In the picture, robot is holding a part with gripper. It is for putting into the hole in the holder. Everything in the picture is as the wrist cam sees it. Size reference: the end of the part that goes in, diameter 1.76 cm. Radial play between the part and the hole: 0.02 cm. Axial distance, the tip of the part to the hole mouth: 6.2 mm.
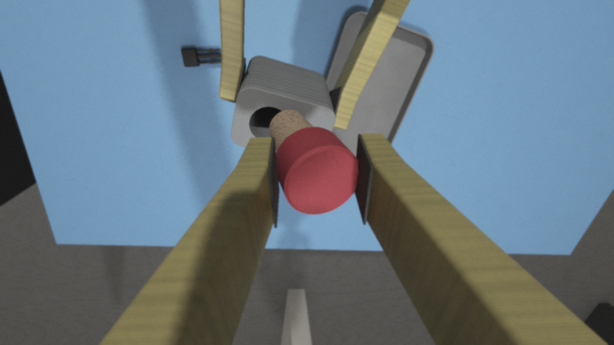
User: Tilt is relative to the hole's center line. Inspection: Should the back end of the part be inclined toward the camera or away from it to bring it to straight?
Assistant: The back end should be inclined 8° away from the camera.
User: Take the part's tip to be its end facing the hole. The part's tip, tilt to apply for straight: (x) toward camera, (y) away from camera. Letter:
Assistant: x
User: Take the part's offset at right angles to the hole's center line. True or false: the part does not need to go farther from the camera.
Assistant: False
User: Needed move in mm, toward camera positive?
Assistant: -2.6 mm
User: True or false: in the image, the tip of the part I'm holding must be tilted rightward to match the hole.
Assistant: True
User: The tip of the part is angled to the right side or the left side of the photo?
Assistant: It is angled to the left side.
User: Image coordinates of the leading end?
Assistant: [288, 128]
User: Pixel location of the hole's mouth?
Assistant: [269, 125]
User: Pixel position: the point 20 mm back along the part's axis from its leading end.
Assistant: [301, 149]
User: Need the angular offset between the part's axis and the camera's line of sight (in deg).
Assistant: 27
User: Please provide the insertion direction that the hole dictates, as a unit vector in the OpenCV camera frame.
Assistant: [-0.03, -0.62, 0.78]
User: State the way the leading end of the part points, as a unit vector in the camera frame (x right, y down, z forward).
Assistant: [-0.28, -0.51, 0.81]
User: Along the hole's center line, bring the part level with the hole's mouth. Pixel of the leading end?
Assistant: [288, 121]
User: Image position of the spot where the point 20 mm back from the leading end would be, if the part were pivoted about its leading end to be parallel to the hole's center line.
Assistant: [288, 155]
